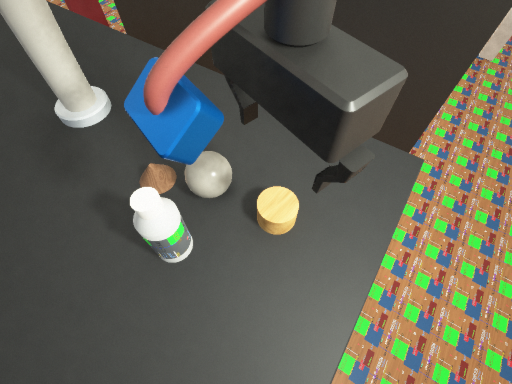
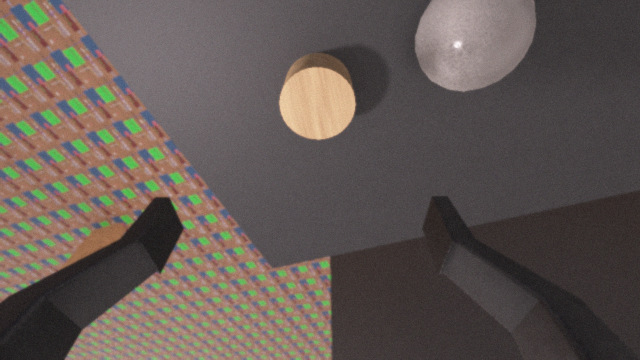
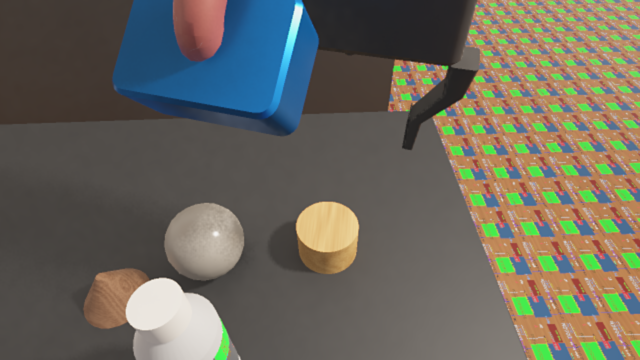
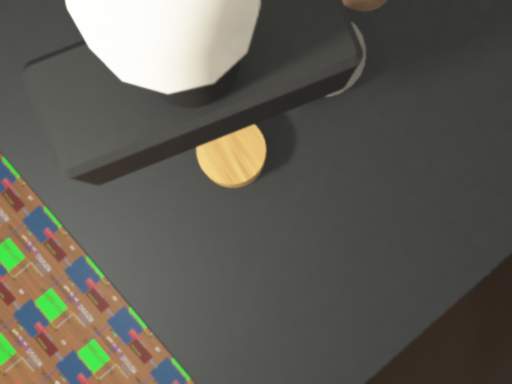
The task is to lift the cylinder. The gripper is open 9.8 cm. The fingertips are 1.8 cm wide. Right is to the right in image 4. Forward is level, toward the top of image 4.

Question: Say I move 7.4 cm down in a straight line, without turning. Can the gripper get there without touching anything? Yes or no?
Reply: Yes
